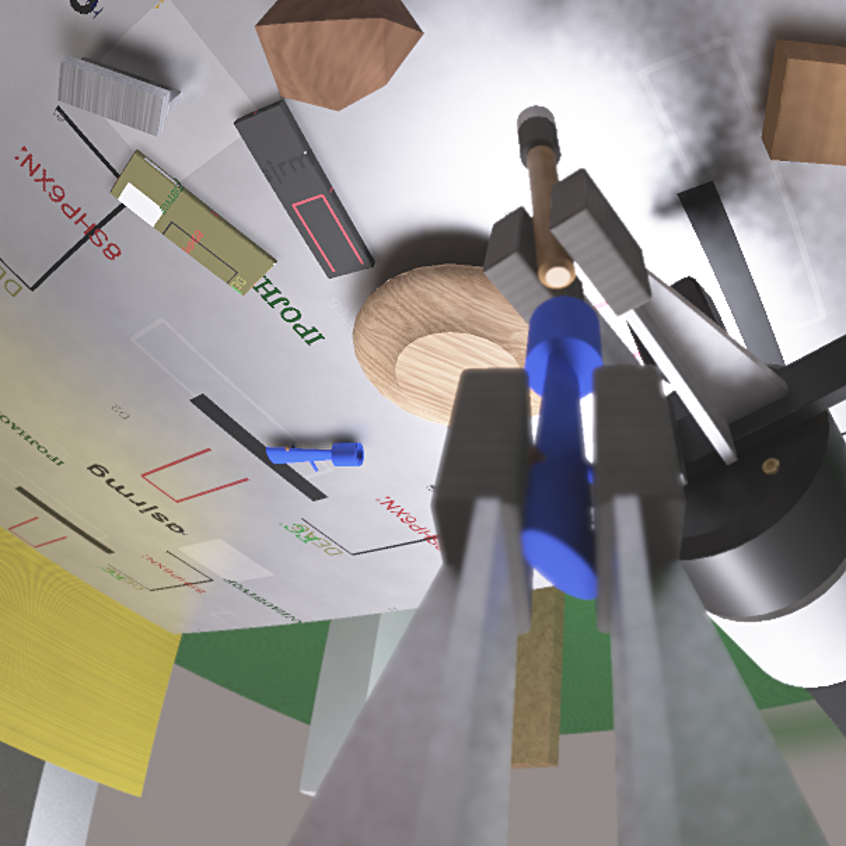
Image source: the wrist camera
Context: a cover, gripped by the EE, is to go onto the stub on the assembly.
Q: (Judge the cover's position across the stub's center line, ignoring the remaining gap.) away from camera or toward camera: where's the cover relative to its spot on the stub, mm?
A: toward camera, 2 mm

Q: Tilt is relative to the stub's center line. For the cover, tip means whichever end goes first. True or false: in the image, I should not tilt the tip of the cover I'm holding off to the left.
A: False

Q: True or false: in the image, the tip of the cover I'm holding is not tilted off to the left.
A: True

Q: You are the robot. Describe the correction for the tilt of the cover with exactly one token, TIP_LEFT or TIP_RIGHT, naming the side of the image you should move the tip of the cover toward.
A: TIP_LEFT

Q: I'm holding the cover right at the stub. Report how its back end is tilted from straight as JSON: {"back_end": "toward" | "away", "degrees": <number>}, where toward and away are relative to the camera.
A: {"back_end": "toward", "degrees": 12}

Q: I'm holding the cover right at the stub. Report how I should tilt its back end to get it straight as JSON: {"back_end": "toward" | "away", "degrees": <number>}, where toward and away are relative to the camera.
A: {"back_end": "away", "degrees": 12}
